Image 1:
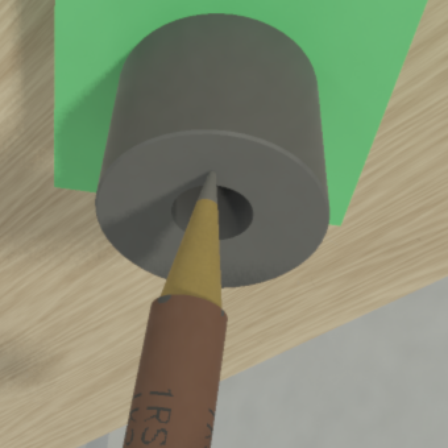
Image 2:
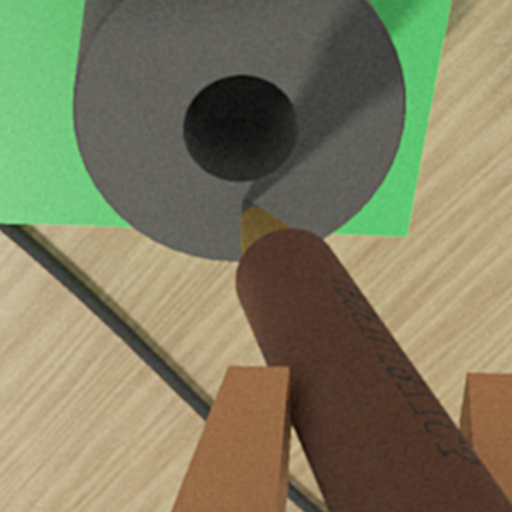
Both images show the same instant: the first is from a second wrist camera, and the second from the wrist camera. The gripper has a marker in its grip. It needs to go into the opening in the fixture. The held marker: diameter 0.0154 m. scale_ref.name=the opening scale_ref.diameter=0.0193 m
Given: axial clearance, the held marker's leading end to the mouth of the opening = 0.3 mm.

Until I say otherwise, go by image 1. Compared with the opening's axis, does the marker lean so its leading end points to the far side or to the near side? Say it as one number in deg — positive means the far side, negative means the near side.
-9
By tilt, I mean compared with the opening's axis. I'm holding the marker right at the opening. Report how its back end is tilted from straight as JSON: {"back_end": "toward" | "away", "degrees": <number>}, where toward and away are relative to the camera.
{"back_end": "away", "degrees": 9}
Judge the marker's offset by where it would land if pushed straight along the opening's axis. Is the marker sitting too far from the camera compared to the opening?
No
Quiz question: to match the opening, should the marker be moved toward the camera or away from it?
Away from it
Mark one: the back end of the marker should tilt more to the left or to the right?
right
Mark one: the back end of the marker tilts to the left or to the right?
left
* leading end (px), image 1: [212, 173]
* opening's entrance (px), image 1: [212, 213]
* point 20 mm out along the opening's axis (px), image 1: [208, 281]
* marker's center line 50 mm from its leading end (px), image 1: [176, 388]
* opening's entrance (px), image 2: [241, 129]
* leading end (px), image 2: [245, 203]
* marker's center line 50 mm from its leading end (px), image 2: [312, 322]
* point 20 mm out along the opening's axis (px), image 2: [252, 183]
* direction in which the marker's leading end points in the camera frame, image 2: [-0.25, -0.39, 0.89]
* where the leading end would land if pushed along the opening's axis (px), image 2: [245, 203]
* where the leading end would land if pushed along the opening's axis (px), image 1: [212, 172]
